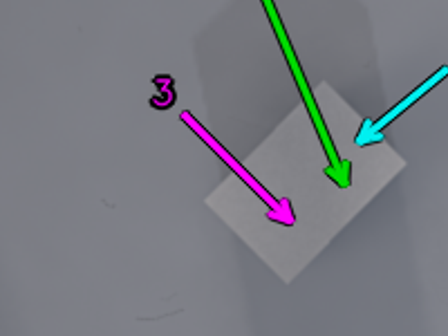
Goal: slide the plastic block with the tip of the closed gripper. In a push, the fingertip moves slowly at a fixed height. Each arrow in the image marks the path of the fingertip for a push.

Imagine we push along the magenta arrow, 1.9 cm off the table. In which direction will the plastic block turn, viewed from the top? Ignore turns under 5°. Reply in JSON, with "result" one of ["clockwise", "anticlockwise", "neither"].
{"result": "anticlockwise"}
